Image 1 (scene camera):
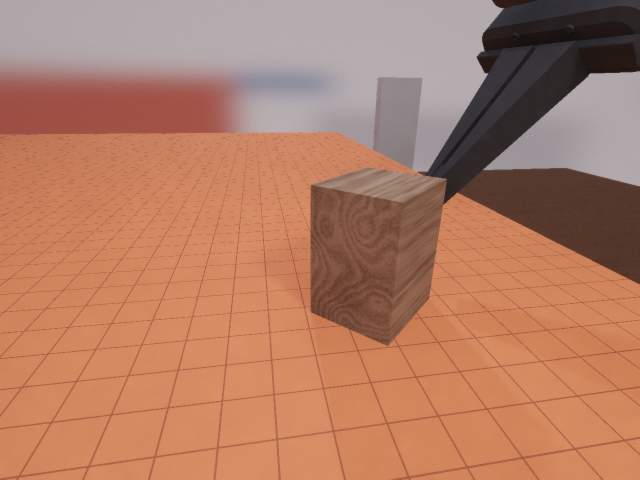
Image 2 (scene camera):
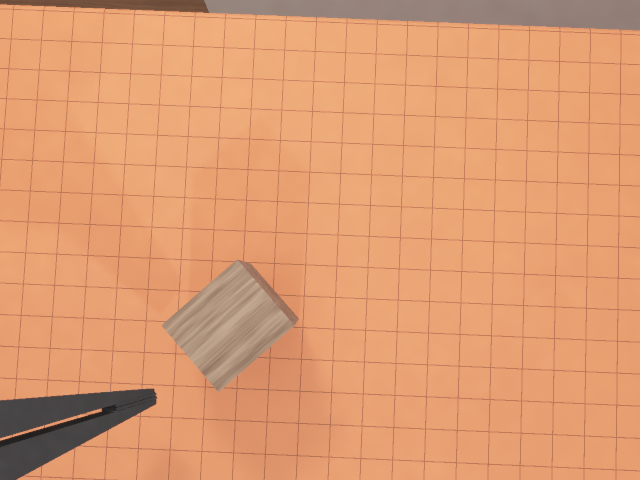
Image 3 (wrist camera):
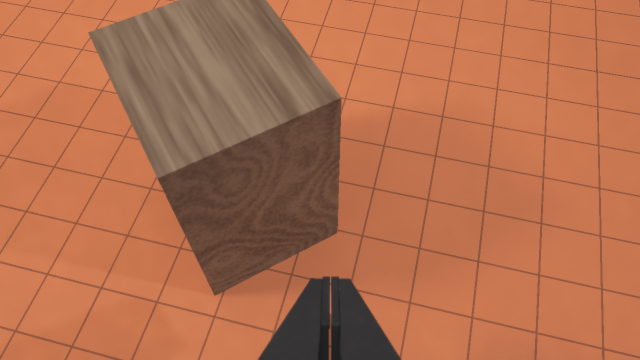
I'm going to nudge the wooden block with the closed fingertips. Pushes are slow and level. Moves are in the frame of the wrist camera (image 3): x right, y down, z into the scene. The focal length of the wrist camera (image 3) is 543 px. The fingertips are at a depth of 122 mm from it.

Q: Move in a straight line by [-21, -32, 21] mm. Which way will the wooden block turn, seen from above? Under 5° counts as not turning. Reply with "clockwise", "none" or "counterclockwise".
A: none
